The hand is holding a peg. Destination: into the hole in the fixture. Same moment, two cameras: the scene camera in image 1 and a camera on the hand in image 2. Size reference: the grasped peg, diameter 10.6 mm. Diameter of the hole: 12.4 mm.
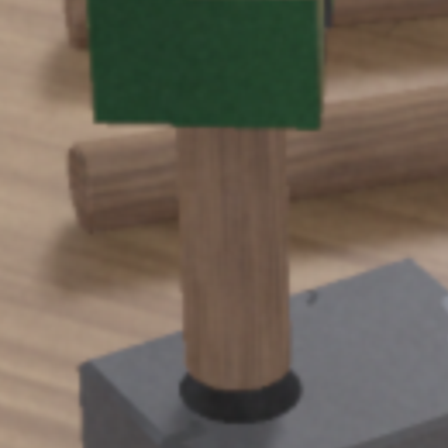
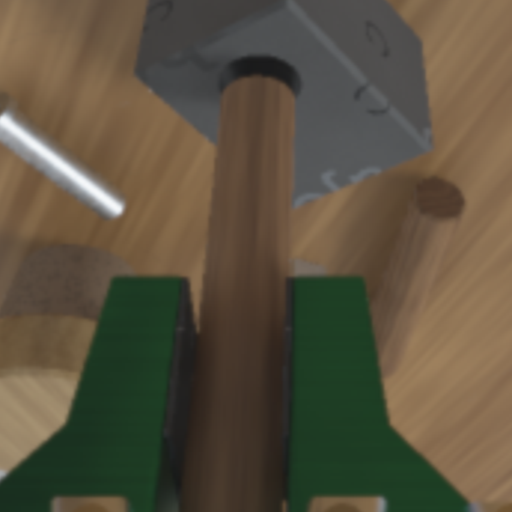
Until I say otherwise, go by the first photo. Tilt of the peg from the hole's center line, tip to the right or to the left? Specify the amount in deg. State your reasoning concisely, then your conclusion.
Tip at (237, 365)
20 mm back along its center line: (232, 194)
If it were straight, that would be at (232, 194)
The difference has a component of 0.2 px to the right
At about 10.24 px/mm, that's 0.2 / 10.24 = 0.0 mm
Its rear end leans asin(0.0 / 20) = 0° that way
=> 0 degrees
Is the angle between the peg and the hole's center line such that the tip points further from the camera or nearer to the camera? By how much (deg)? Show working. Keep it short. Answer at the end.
Tip at (237, 365)
20 mm back along its center line: (232, 194)
If it were straight, that would be at (232, 194)
The difference has a component of 0.2 px nearer to the camera
At about 5.35 px/mm, that's 0.2 / 5.35 = 0.0 mm
Its rear end leans asin(0.0 / 20) = 0° that way
=> 0 degrees
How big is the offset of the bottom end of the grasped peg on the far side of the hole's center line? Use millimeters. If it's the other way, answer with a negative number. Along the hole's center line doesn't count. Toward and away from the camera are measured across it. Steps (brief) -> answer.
The first photo: tip at (237, 365), hole at (240, 389)
The second photo: tip at (258, 98), hole at (259, 84)
Let g be the gap along the axis, d the offset away from the first photo's camera, and s the offset to the right in the first photo
s ≈ -0.2 mm
In the first photo it looks 2.4 mm out along the axis: 0.83 g + 0.56 d = 2.4
In the second photo it looks -0.1 mm across the axis (right is positive): 0.99 d + 0.16 s = -0.1
Solving: g = 2.9 mm, d = -0.1 mm
=> -0.1
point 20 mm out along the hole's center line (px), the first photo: (235, 219)
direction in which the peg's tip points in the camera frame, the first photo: [0.09, 0.90, 0.42]
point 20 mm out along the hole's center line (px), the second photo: (252, 197)
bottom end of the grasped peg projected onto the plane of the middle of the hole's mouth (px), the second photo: (259, 83)
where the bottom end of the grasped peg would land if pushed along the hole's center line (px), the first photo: (238, 389)
